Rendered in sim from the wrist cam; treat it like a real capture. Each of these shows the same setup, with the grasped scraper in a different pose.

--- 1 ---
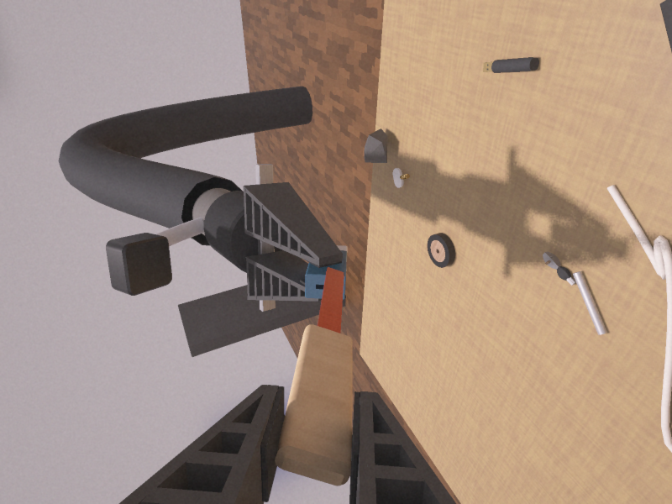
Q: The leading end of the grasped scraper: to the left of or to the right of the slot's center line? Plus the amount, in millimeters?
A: 4.6 mm right
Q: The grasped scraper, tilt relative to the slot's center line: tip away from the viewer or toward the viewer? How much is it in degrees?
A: 0 degrees
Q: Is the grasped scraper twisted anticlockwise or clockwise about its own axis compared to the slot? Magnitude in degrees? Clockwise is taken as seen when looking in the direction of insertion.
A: 17 degrees clockwise

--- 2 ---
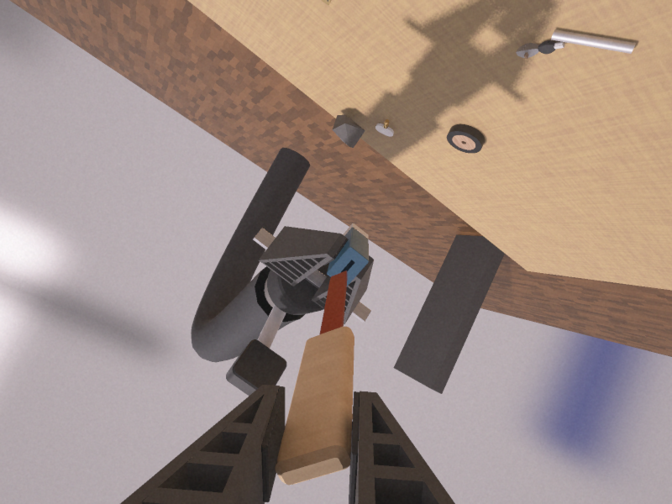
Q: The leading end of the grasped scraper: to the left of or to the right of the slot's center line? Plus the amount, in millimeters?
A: 4.5 mm left
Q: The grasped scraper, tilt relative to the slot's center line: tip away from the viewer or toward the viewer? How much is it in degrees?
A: 1 degree away
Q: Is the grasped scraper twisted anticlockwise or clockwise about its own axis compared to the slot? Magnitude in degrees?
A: 28 degrees clockwise

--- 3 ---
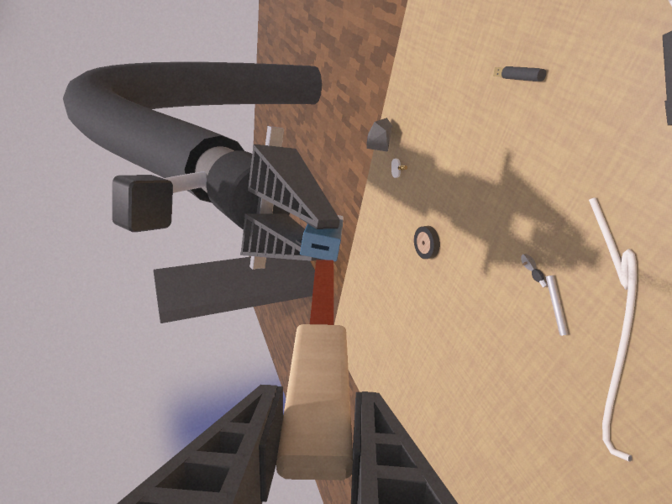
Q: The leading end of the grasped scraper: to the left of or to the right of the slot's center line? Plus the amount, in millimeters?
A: 4.5 mm right
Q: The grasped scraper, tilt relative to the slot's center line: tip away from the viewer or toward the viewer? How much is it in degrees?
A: 1 degree toward
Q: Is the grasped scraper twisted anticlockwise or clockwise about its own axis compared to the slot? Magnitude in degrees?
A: 9 degrees anticlockwise

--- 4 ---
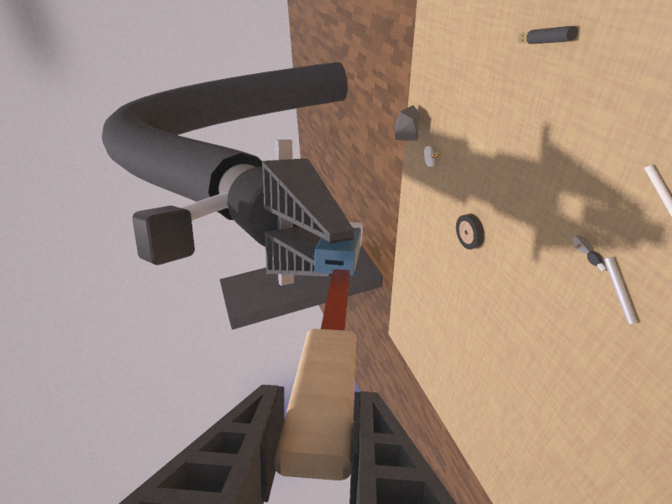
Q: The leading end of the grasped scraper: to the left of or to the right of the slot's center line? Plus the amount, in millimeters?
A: 5.5 mm right
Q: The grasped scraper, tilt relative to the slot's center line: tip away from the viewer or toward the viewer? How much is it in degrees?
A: 4 degrees away
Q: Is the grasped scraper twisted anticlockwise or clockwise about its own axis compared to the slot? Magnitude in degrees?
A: 0 degrees

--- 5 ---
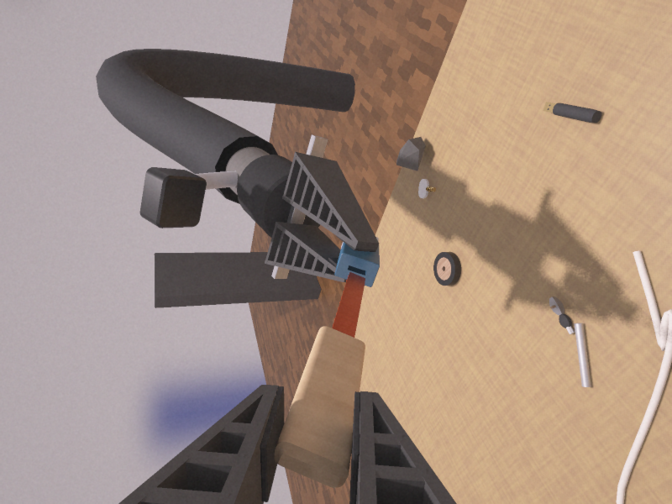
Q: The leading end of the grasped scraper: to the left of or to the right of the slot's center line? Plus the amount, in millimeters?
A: 0.5 mm right
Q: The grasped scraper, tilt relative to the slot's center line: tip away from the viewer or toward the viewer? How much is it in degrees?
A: 1 degree away
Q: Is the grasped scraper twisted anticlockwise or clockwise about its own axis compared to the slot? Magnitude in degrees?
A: 4 degrees clockwise

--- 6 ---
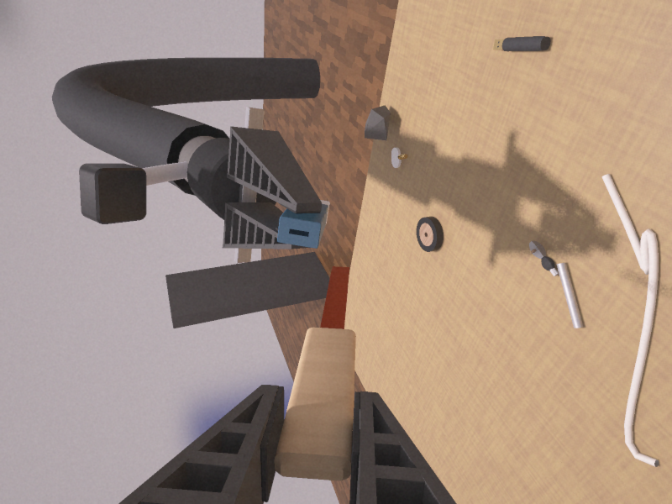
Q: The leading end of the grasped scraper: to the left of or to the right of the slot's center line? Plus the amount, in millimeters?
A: 29.0 mm right
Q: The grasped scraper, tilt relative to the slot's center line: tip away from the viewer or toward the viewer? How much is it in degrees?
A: 0 degrees
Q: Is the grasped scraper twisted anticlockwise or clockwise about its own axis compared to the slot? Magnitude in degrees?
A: 7 degrees anticlockwise

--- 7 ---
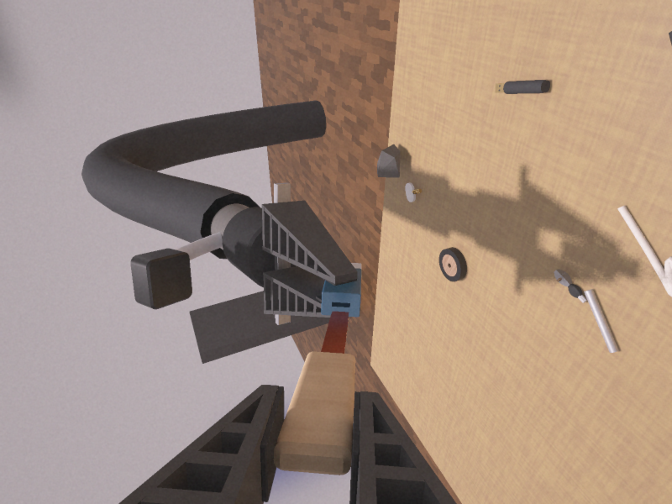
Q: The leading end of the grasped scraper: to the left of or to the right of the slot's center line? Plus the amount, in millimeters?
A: 0.4 mm right
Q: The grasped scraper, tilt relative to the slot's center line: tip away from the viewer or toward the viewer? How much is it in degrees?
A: 10 degrees away
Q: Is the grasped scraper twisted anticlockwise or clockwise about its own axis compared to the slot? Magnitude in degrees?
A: 0 degrees

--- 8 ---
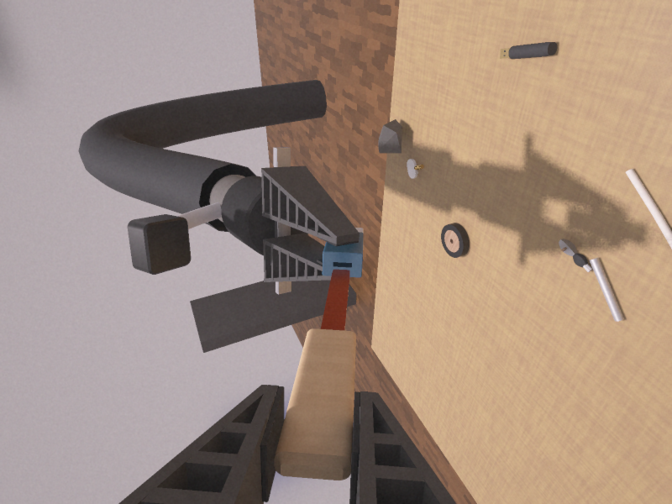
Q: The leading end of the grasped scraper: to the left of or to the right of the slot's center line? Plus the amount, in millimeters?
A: 0.0 mm
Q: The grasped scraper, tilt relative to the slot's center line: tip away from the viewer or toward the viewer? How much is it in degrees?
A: 0 degrees
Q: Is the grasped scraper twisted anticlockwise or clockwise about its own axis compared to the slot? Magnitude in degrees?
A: 0 degrees
